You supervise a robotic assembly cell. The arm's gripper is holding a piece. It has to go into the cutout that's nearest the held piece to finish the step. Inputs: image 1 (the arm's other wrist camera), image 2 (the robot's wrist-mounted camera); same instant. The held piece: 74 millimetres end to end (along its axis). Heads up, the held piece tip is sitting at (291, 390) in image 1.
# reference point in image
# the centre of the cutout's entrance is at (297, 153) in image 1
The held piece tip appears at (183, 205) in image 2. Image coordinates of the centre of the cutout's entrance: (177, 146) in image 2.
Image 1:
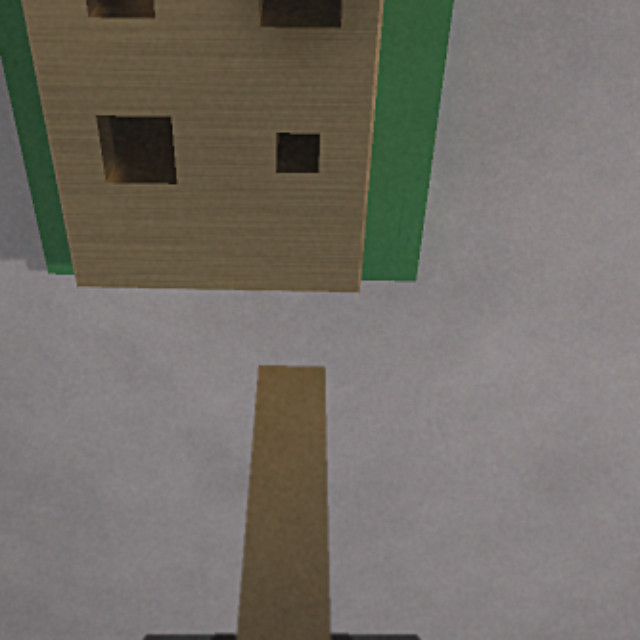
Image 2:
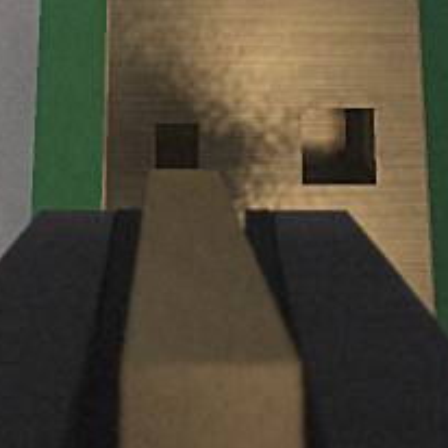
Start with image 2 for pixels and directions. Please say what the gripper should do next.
It's lined up and straight, so push it straight in.
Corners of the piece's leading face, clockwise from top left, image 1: (258, 364), (325, 366), (322, 414), (259, 412)
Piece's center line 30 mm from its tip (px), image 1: (285, 582)
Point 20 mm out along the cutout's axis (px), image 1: (296, 200)
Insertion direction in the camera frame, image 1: [0.03, -0.61, 0.79]
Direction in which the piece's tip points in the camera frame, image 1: [0.03, -0.61, 0.79]
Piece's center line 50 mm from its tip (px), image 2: (195, 319)
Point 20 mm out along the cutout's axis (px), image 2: (178, 157)
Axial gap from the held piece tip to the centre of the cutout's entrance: 72.5 mm
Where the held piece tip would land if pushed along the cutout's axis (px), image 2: (177, 146)
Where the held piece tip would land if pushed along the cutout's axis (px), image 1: (297, 153)
